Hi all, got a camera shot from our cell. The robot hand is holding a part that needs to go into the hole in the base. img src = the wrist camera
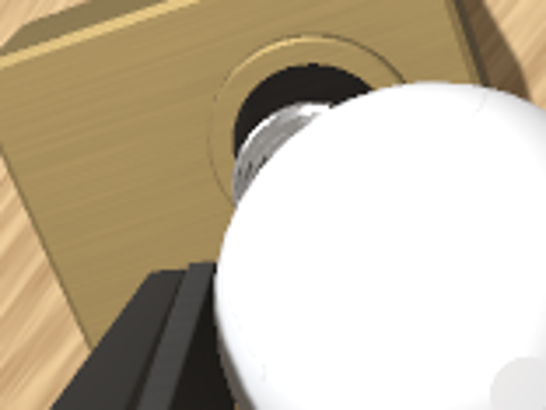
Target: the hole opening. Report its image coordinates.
(315, 145)
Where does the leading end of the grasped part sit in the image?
(309, 180)
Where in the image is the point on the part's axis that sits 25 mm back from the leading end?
(387, 256)
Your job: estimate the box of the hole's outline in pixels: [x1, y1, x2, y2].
[232, 63, 397, 223]
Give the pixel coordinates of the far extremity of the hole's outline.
(298, 221)
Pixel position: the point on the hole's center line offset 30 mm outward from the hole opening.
(294, 236)
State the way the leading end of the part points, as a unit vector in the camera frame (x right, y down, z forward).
[-0.36, -0.36, 0.86]
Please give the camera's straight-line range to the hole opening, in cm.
19.2 cm
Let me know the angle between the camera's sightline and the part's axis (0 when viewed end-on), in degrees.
23
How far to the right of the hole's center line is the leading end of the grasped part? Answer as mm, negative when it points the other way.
0
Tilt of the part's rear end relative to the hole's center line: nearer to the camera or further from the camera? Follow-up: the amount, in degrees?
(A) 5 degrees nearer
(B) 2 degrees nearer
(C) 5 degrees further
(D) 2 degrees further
A
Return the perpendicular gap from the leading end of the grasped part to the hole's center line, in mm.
0
